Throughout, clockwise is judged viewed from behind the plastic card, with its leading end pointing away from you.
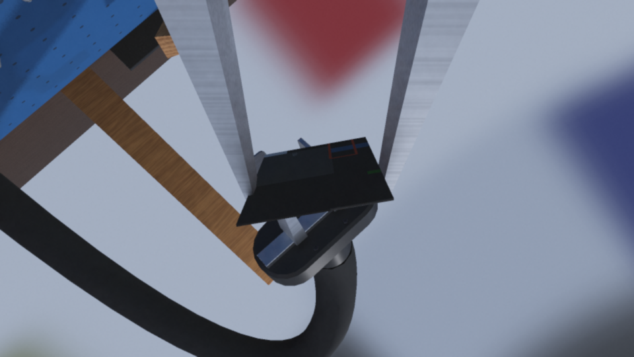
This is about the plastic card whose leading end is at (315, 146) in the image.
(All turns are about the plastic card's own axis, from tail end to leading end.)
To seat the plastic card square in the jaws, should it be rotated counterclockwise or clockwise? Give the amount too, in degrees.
10 degrees clockwise
